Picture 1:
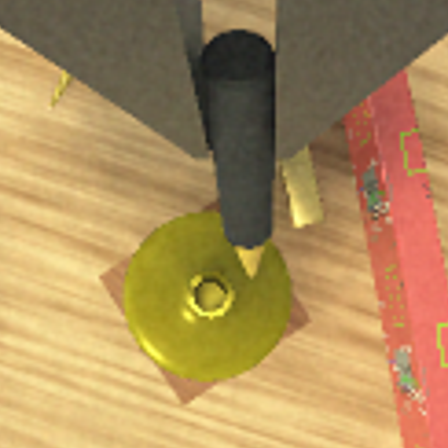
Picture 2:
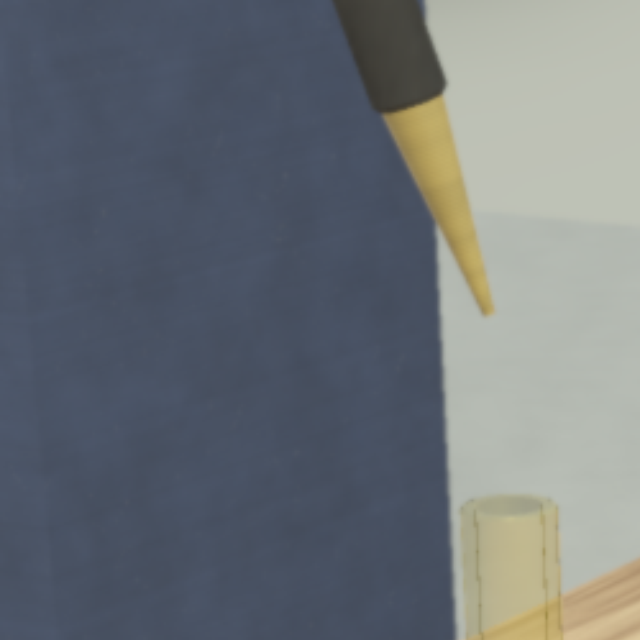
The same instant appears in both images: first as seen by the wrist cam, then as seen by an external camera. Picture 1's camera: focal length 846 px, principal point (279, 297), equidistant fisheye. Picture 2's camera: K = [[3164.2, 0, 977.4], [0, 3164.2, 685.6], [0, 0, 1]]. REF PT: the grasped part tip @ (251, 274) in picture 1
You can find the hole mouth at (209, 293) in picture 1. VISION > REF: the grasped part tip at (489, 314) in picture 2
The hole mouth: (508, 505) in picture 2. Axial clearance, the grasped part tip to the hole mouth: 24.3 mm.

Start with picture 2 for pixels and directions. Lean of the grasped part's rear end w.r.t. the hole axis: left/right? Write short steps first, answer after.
Tip at (489, 314)
30 mm back along its center line: (413, 105)
If it were straight, that would be at (479, 94)
The difference has a component of 66.8 px left
At about 7.56 px/mm, that's 66.8 / 7.56 = 8.8 mm
Its rear end leans asin(8.8 / 30) = 17° that way, so its tip points right
Answer: left

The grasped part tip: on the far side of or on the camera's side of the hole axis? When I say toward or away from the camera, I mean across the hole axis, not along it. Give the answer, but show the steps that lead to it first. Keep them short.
Tip at (489, 314), hole at (508, 505)
Gap along the axis ≈ 24.3 mm
Pushed straight in, it lands at (497, 486)
Its miss has a component of 19.8 px away from the camera
Scale that way ≈ 1.89 px/mm
Offset = 19.8 / 1.89 = 10.5 mm
Answer: far side
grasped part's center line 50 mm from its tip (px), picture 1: (245, 187)
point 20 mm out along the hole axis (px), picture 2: (502, 362)
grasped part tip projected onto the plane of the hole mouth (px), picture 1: (245, 277)
